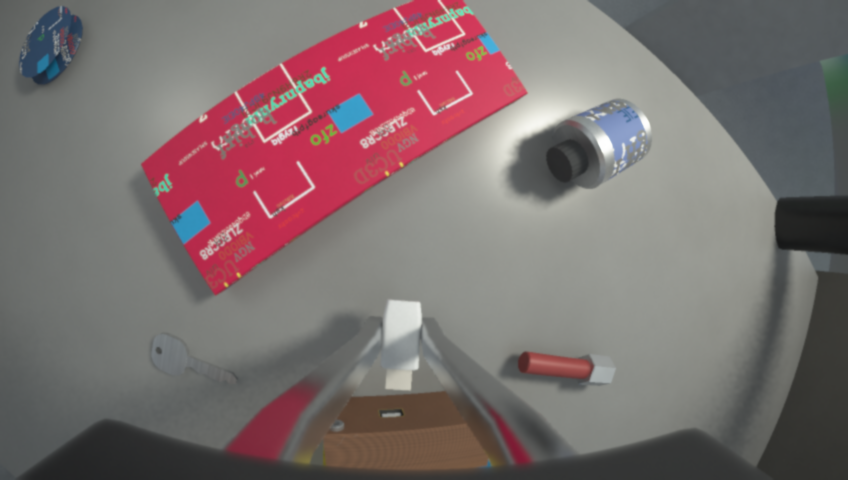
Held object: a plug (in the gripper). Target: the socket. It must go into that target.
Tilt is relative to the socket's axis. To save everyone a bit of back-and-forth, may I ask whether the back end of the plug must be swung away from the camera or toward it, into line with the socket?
Toward
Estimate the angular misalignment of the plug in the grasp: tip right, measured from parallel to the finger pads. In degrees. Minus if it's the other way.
-3
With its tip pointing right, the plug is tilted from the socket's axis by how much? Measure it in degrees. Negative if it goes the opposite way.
-3
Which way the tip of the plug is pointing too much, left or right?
It points too much to the left.
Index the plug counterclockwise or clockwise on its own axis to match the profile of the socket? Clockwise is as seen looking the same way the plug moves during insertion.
counterclockwise
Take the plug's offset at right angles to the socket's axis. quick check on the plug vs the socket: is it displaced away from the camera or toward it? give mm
toward the camera, 9.3 mm
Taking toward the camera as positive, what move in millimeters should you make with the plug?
-9.3 mm
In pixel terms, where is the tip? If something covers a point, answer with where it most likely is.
(397, 387)
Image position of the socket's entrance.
(391, 413)
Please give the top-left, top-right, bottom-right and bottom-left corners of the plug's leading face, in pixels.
(385, 385), (410, 386), (410, 390), (385, 389)
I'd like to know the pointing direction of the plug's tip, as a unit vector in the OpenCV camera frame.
[-0.07, 0.99, -0.11]
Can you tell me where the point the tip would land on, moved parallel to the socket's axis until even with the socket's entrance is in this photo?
(397, 423)
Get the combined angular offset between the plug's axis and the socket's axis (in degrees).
9°
